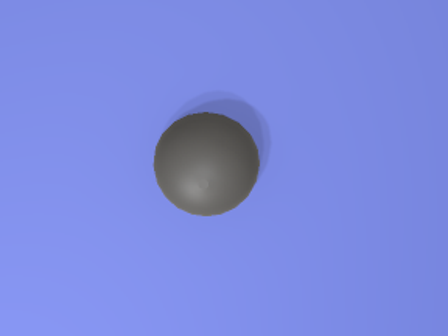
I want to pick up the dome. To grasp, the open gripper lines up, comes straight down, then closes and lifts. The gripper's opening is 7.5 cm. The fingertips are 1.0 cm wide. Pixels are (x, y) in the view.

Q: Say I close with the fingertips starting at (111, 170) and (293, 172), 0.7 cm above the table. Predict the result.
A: It's held firmly, and lifts cleanly.
